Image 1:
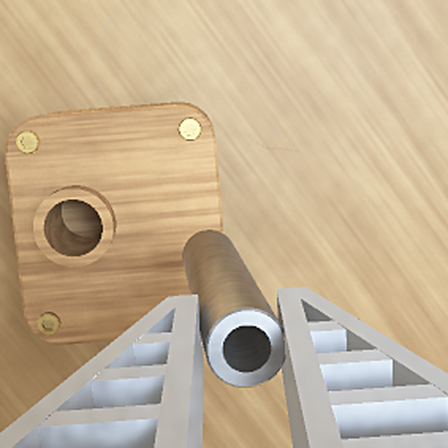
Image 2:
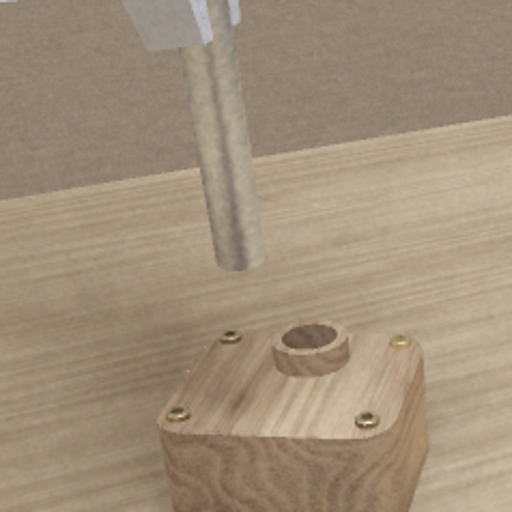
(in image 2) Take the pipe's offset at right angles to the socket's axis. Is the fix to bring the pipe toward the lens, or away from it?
Away from the lens, 26 mm.

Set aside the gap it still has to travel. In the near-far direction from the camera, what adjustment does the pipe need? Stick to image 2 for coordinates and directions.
Move it farther from the camera.

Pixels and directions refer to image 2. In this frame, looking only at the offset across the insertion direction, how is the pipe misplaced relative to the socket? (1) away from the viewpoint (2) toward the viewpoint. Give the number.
2

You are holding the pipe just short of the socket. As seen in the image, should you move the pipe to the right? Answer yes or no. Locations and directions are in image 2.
Yes

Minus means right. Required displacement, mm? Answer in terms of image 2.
-12 mm

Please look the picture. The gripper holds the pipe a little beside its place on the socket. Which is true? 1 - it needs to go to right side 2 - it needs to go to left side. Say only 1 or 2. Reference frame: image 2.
1

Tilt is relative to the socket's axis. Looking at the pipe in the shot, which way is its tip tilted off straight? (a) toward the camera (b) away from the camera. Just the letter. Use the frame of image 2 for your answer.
b

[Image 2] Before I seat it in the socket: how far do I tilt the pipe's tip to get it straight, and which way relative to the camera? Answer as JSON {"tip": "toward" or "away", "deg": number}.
{"tip": "toward", "deg": 4}
